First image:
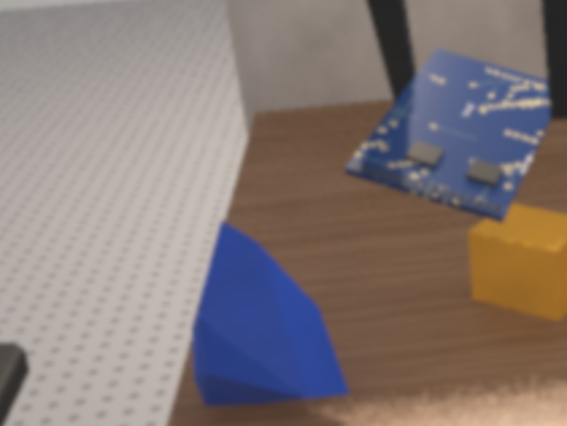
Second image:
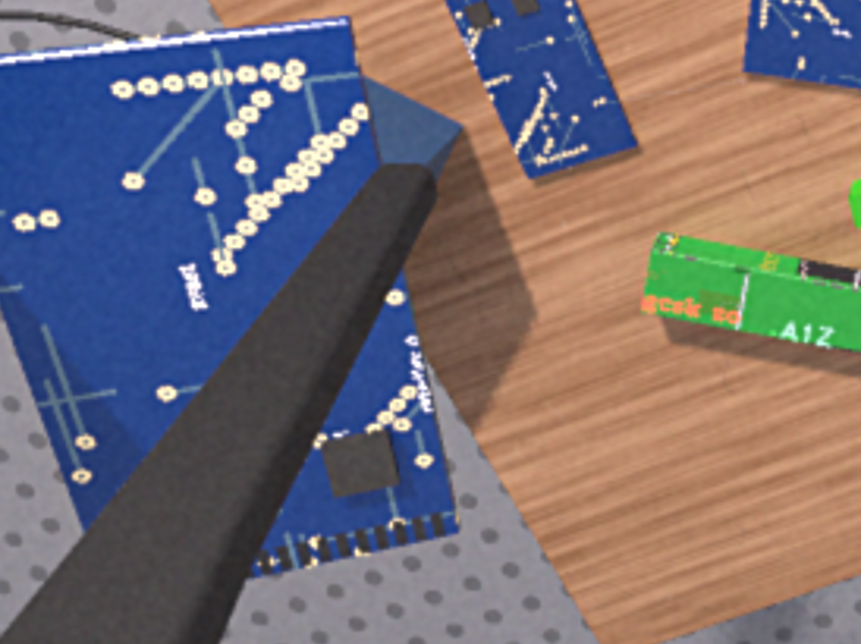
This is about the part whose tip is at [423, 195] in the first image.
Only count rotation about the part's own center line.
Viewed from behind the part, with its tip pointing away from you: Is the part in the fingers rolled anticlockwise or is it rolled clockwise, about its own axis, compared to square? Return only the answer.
anticlockwise
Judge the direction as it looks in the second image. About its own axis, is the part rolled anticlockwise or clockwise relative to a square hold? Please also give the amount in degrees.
anticlockwise, 16°
